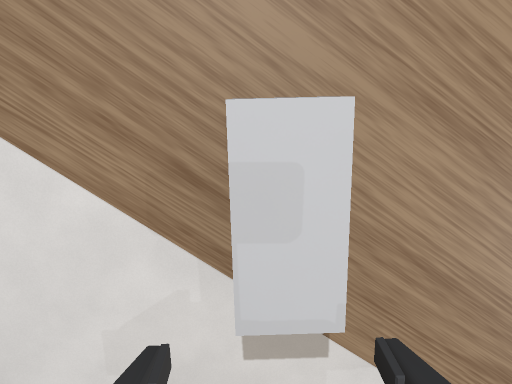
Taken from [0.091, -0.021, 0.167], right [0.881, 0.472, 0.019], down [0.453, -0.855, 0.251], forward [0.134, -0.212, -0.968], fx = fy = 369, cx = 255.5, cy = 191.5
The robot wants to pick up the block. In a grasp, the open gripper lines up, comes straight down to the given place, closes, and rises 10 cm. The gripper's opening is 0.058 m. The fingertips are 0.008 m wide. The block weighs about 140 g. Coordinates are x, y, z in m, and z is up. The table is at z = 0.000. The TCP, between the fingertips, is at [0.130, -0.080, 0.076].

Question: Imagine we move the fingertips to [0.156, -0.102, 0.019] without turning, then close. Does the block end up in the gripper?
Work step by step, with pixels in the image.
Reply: Open fingertips: [227, 328] and [354, 324]
Their height above the table: 0.019 m
Way in: clear.
Between the pads: nothing. They close 0.005 m to the side of it.
Answer: No.
